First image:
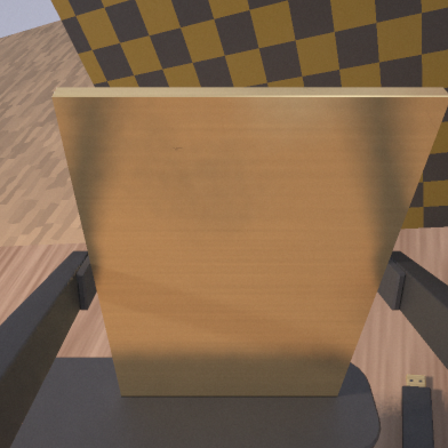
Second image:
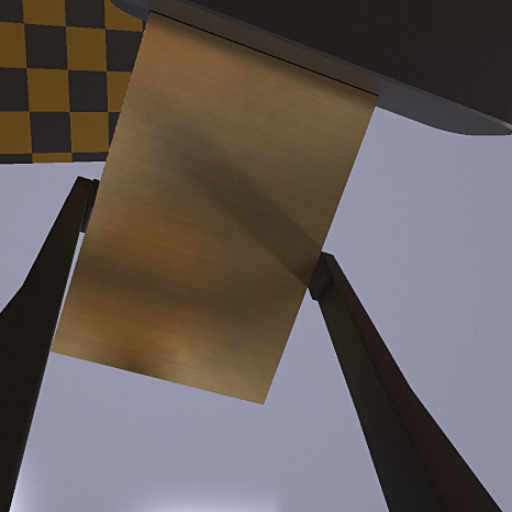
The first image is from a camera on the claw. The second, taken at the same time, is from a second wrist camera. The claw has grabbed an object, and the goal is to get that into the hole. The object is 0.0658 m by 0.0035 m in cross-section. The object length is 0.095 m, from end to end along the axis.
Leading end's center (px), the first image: (229, 391)
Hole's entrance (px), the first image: (229, 391)
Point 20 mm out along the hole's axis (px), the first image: (231, 353)
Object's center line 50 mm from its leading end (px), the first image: (237, 277)
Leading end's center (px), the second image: (267, 56)
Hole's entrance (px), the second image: (267, 55)
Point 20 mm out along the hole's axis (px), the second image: (243, 129)
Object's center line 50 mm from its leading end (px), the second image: (207, 234)
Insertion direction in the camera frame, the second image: [0.30, -0.94, -0.17]
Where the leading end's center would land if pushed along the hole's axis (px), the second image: (267, 55)
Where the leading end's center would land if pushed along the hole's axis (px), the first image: (229, 391)
